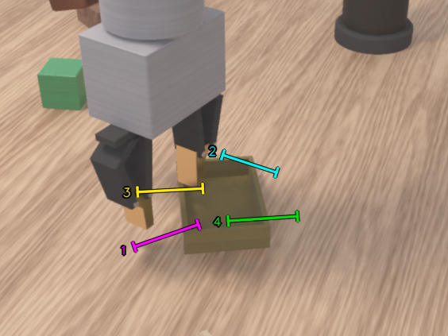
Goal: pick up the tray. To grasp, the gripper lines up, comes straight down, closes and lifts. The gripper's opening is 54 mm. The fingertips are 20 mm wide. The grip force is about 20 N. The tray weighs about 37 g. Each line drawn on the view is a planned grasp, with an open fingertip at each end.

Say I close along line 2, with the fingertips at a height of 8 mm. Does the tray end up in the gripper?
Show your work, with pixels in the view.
Open fingertips: (222, 154) and (276, 172)
Way in: clear.
The fingers overlap it by 12 mm from their tips.
They only catch its edge, so the first finger pushes it aside.
Answer: No
